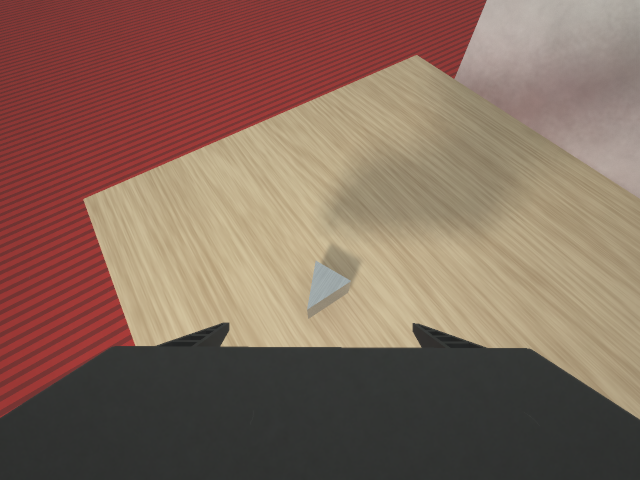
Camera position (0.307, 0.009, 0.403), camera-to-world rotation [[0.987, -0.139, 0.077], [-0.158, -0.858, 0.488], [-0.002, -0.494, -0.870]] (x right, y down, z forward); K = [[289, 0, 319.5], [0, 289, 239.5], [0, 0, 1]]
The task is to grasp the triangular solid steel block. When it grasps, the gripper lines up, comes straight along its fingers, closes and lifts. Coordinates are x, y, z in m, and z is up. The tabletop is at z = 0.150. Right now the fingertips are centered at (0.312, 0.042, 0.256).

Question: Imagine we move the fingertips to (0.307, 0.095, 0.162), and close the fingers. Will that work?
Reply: Yes.

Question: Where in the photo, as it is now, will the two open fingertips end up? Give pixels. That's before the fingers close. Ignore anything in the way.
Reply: (252, 291) and (357, 291)

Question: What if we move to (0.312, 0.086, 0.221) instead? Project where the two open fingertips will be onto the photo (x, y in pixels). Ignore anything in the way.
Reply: (242, 273) and (378, 273)

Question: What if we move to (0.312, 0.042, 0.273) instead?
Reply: (219, 317) and (422, 318)

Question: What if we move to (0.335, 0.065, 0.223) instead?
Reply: (278, 296) and (420, 297)

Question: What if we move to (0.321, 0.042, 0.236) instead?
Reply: (254, 332) and (417, 332)
